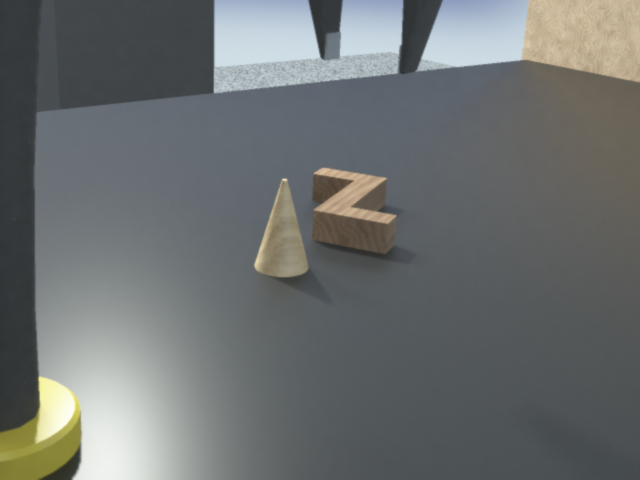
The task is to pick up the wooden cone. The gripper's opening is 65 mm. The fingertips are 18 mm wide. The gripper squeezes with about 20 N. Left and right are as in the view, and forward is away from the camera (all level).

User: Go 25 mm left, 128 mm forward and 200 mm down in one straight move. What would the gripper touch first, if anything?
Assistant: The Z-shaped wooden piece
